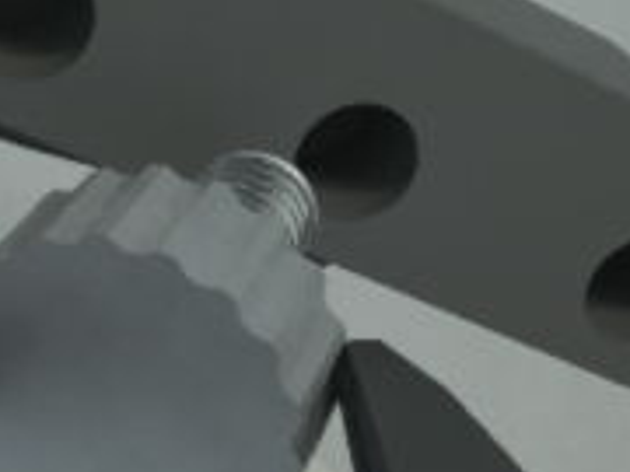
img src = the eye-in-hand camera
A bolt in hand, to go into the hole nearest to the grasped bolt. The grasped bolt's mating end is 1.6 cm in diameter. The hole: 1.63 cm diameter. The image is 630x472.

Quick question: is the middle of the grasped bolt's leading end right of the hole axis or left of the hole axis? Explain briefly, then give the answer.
Tip at [256, 206], hole at [356, 163]
Gap along the axis ≈ 9.2 mm
Pushed straight in, it lands at [239, 176]
Its miss has a component of 115.6 px left
Scale that way ≈ 7.76 px/mm
Offset = 115.6 / 7.76 = 14.9 mm
Answer: Left
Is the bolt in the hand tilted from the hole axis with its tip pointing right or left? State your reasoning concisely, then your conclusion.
Tip at [256, 206]
30 mm back along its center line: [171, 325]
If it were straight, that would be at [322, 327]
The difference has a component of 141.7 px left
At about 9.4 px/mm, that's 141.7 / 9.4 = 15.1 mm
Its back end leans asin(15.1 / 30) = 30° that way, so its tip points right
Answer: Right
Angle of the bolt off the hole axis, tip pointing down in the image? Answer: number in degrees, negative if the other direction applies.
-2
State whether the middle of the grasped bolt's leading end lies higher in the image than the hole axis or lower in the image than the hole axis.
Lower
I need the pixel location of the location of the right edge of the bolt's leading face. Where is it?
[315, 218]
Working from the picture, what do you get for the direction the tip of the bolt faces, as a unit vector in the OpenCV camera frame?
[0.41, -0.45, 0.79]
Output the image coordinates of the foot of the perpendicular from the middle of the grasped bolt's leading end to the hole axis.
[377, 193]
